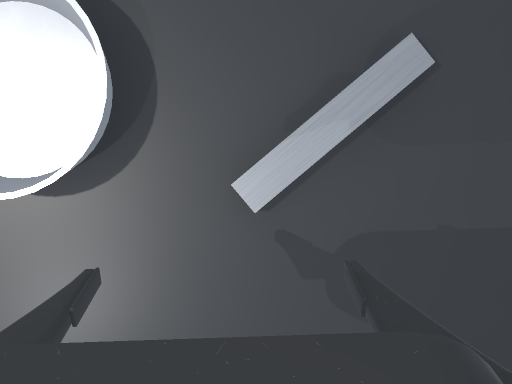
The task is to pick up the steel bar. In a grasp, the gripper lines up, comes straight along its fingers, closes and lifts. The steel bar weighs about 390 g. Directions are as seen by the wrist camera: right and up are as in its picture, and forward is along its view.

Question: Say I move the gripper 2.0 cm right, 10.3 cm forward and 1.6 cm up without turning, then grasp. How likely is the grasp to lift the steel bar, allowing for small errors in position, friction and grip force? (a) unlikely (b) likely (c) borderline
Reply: a

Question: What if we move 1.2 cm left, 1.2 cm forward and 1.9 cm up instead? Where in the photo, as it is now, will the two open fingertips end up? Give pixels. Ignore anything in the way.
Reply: (79, 220) and (306, 213)

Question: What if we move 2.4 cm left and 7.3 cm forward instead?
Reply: (100, 250) and (271, 245)

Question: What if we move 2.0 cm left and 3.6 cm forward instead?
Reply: (81, 260) and (283, 254)

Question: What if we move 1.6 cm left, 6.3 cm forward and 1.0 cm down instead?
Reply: (111, 272) and (289, 266)
